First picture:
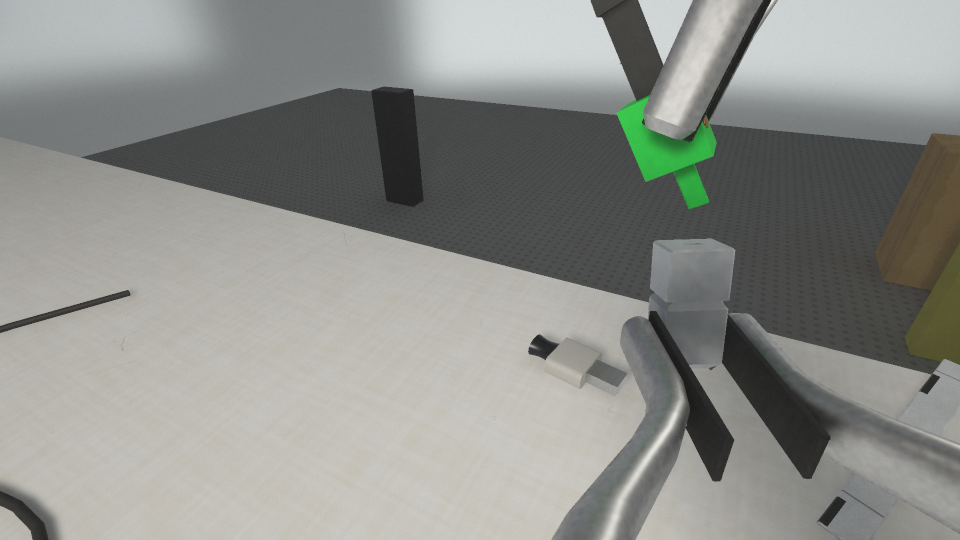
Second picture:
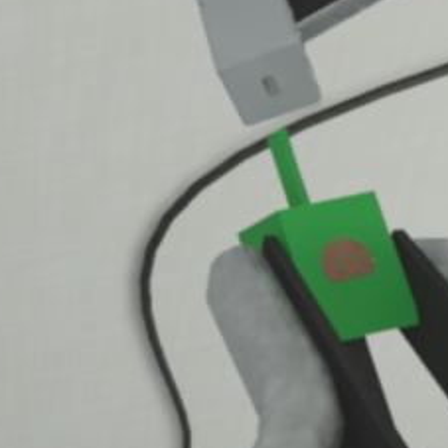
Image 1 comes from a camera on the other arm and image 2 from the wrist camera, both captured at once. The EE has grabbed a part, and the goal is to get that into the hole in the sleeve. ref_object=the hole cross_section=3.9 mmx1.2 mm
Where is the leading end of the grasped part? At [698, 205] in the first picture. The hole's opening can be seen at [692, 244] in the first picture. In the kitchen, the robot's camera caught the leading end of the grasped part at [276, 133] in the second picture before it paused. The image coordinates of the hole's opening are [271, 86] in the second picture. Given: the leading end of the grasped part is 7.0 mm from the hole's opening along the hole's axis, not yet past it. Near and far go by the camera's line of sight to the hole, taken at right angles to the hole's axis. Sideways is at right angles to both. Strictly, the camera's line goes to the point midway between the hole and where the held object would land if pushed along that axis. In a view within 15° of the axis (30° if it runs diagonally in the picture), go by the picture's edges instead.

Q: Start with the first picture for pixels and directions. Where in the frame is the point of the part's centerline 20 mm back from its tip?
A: [657, 102]
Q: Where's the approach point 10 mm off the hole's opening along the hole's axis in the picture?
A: [697, 189]
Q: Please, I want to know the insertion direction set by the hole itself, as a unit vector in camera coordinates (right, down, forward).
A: [0.03, 0.96, 0.27]
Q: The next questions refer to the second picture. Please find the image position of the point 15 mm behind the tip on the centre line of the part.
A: [321, 273]
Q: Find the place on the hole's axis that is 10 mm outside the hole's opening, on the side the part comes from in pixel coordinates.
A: [294, 157]
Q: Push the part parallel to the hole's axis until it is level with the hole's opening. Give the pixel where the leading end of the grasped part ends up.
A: [260, 85]
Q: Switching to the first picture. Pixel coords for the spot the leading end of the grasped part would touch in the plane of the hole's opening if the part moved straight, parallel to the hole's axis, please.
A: [695, 242]
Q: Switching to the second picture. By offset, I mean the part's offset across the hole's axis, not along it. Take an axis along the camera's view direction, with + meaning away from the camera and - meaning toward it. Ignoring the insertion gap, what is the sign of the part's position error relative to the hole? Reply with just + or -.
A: -
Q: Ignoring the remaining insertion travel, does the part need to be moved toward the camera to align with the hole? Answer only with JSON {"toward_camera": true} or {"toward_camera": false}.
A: {"toward_camera": false}
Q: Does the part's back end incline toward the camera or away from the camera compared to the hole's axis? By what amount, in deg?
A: 26 degrees away
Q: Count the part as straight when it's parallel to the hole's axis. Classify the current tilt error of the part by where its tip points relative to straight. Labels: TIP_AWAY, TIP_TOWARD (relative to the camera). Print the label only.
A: TIP_TOWARD
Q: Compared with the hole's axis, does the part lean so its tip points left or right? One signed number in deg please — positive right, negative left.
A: 0
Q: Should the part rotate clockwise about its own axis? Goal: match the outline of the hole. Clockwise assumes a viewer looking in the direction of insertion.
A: no
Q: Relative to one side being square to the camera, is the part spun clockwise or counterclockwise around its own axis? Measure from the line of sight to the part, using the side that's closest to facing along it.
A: clockwise
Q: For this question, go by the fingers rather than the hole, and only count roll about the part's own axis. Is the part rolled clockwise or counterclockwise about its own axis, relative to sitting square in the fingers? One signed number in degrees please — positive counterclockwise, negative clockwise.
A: -2
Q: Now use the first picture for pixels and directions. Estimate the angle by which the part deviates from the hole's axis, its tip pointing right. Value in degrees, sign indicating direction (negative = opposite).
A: 24
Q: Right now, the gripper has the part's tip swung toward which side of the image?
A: Right
